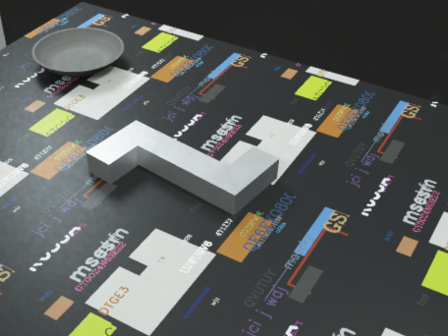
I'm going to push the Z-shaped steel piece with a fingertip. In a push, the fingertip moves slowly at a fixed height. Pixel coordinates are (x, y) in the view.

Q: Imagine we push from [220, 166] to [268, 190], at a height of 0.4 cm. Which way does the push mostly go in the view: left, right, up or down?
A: right

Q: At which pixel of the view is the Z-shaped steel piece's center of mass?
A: [182, 165]

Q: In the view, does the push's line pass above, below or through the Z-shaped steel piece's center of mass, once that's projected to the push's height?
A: Above it

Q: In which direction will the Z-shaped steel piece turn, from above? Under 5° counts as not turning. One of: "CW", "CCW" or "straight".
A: CW
